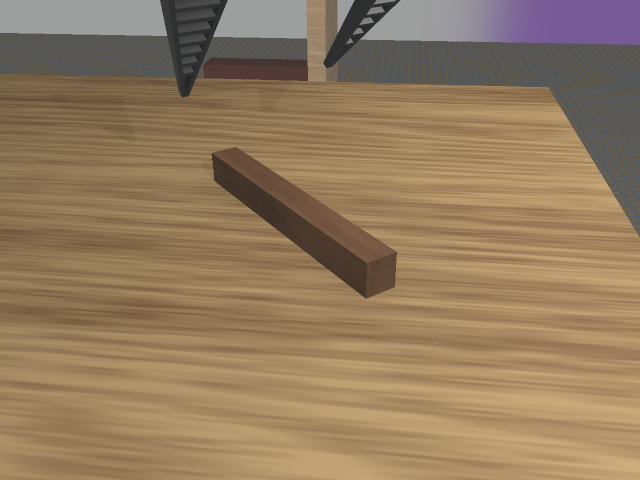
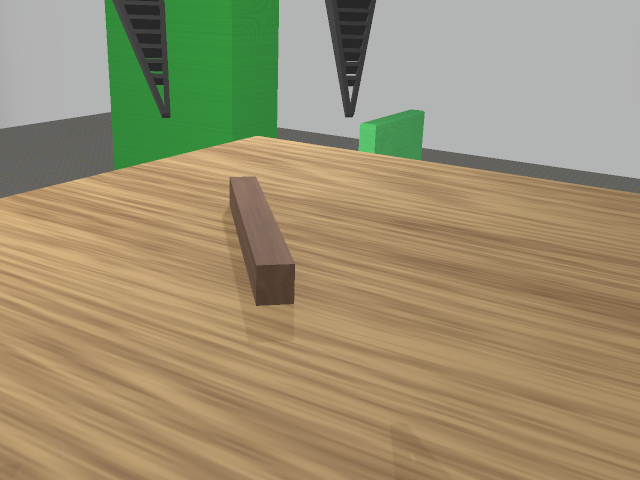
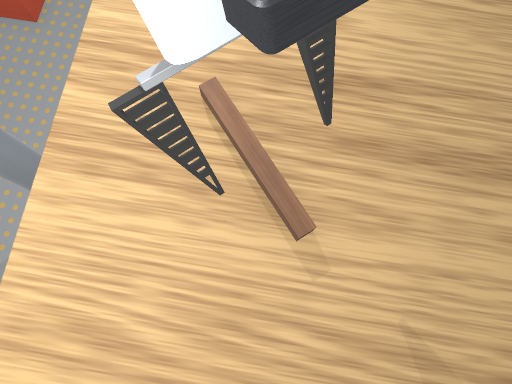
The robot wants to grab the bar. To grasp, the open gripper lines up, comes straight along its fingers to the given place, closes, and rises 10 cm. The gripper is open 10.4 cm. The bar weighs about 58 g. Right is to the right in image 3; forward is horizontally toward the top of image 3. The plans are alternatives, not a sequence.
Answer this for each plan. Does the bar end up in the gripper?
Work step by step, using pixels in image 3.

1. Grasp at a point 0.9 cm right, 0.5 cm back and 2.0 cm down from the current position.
Open fingertips: (236, 203) and (331, 140)
Their height above the table: 7.3 cm
Way in: clear.
Between the pads: nothing. They close 6.3 cm short of it.
Answer: No

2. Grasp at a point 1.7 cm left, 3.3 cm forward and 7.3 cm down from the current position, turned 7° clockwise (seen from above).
Open fingertips: (209, 173) and (298, 130)
Their height above the table: 2.0 cm
Way in: clear.
The fingers overlap it by 0.6 cm from their tips.
Width at the pads: 2.0 cm
Once gripped, the pads press on it about 5° from head-on.
Weight: about 58 g
Center of mass: (254, 156)
The pads can hold that.
Answer: Yes
